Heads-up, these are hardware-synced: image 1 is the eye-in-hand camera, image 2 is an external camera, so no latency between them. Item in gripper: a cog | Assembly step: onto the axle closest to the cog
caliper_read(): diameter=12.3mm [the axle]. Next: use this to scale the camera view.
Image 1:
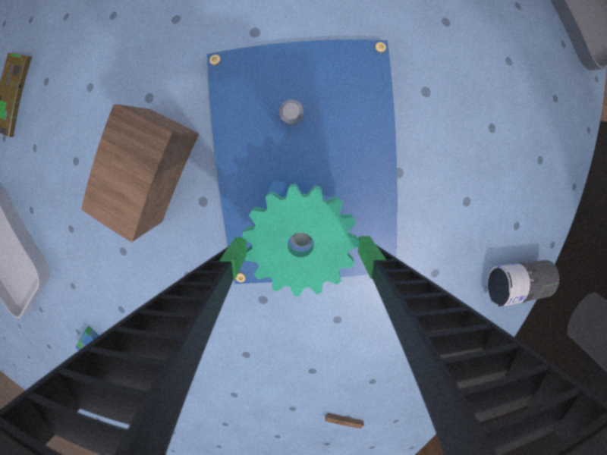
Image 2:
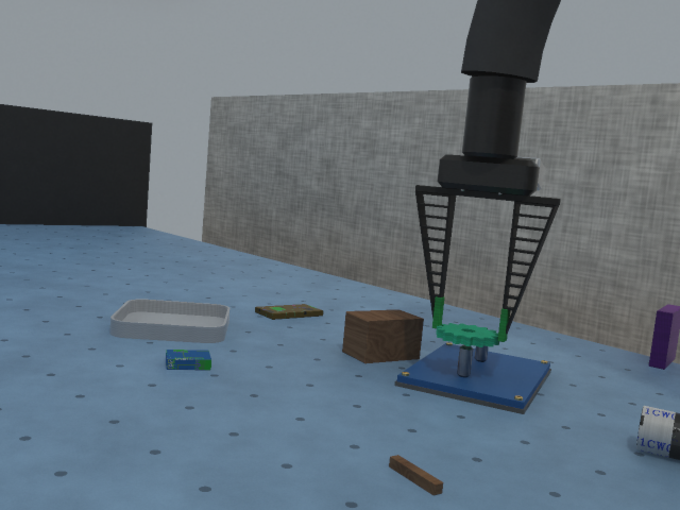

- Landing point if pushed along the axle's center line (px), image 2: [466, 345]
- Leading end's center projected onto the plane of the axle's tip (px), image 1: [300, 235]
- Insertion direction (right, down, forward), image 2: [-0.09, 0.99, 0.12]
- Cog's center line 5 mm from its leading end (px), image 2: [468, 333]

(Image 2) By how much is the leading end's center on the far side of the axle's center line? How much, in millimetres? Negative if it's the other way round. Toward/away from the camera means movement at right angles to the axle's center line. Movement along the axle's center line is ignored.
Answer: 1.7
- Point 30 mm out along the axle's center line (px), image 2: [470, 313]
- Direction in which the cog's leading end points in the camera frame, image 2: [-0.09, 0.99, 0.12]
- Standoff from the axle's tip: 6.2 mm
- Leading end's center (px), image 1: [300, 239]
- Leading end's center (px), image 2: [467, 338]
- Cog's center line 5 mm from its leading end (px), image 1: [300, 243]
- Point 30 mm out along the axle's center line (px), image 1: [301, 261]
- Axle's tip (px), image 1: [301, 238]
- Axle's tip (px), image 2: [466, 346]
